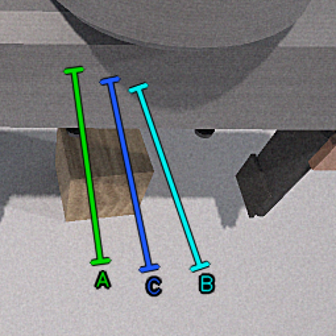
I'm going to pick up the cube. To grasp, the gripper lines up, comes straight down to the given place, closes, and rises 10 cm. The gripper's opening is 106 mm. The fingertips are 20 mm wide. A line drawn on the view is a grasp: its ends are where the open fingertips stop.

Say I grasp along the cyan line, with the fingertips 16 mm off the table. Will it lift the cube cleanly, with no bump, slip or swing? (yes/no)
no
